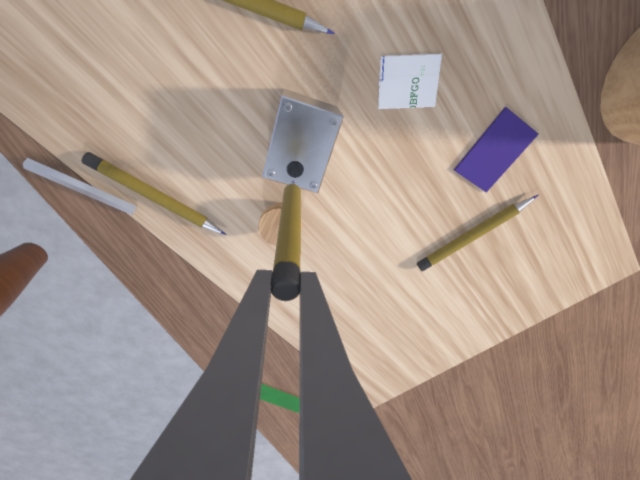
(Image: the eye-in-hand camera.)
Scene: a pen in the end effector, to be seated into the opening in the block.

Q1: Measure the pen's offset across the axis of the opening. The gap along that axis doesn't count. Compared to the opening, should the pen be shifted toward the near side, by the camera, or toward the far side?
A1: Toward the near side, 4.8 mm.
